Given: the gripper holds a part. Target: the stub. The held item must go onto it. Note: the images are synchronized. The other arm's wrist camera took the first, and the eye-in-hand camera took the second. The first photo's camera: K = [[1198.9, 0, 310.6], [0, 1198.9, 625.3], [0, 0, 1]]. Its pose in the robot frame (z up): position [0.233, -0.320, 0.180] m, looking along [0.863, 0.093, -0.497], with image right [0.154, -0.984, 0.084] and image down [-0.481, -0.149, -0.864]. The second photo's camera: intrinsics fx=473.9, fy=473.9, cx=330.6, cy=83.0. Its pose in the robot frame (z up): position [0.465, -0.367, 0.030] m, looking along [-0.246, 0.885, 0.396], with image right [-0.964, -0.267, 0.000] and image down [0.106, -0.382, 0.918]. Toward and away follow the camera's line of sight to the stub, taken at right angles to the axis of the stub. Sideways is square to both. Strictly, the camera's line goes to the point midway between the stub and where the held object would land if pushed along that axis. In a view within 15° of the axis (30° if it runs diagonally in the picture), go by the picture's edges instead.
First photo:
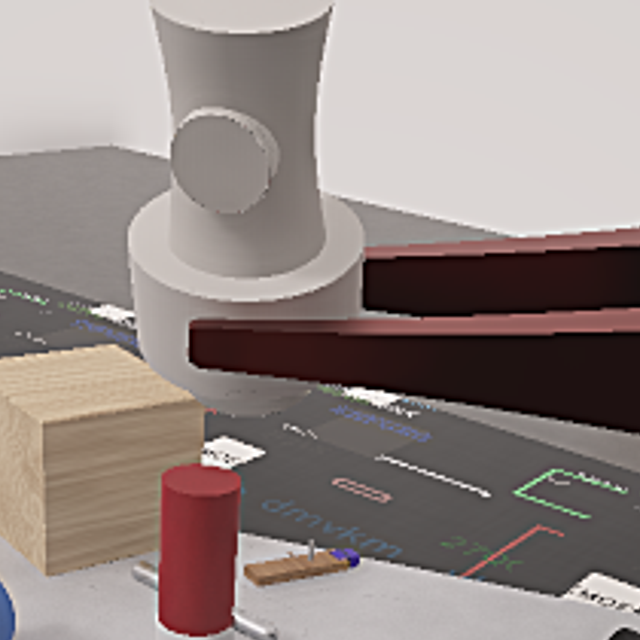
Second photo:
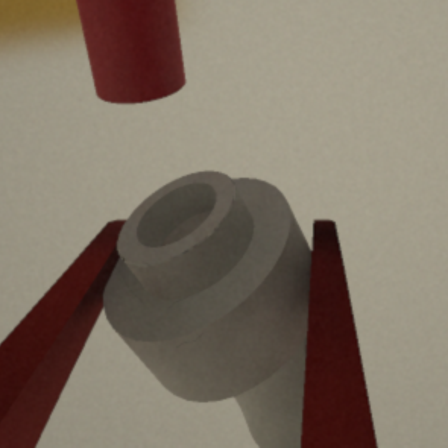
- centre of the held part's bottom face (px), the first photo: (249, 376)
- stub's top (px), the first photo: (201, 479)
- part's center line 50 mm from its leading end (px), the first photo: (244, 150)
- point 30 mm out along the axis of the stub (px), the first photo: (206, 350)
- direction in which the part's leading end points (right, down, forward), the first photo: [-0.02, 0.67, 0.75]
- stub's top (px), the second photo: (142, 85)
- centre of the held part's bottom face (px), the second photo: (176, 212)
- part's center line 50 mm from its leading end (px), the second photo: (261, 343)
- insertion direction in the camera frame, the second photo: [0.00, -0.92, -0.40]
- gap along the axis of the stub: 27 mm
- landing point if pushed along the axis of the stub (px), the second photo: (159, 103)
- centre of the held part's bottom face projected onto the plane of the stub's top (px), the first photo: (242, 492)
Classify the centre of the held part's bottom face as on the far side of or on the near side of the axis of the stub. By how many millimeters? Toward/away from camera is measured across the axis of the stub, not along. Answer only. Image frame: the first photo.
near side, 6 mm
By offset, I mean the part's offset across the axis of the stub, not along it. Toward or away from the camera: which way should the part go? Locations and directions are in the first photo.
Away from the camera
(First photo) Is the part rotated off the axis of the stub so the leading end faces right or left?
right
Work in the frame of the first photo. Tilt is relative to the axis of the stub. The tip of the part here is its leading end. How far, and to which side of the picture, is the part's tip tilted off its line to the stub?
4° to the right
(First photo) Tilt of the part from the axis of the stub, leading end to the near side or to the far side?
far side
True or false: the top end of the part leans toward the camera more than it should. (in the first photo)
True
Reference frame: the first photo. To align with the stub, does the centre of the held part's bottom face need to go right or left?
left
